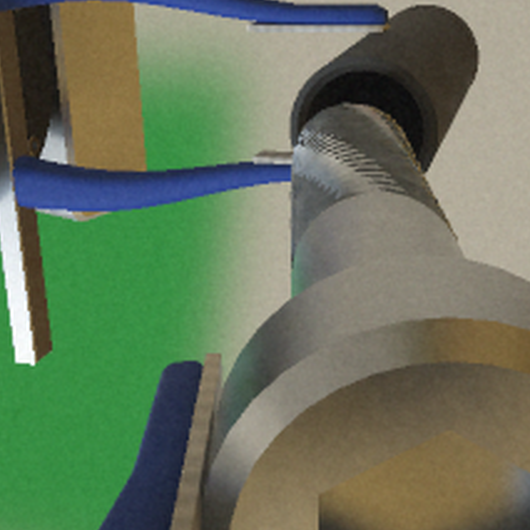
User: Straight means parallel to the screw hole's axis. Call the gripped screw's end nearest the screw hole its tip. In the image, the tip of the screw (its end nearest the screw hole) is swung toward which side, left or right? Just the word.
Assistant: left

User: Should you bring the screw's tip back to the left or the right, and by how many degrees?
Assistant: The right, 14°

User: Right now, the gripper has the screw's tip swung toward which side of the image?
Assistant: Left

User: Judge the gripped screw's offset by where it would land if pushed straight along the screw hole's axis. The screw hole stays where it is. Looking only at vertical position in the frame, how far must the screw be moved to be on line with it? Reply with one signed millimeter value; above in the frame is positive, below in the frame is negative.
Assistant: +3.8 mm

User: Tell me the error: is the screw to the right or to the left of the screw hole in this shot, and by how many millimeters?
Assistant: To the left, 1.0 millimeters

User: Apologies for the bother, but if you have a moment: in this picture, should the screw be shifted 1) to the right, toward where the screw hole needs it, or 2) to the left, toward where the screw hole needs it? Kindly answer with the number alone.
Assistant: 1

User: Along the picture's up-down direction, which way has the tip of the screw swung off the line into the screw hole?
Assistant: Downward

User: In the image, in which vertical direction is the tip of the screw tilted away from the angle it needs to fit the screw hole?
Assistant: Down
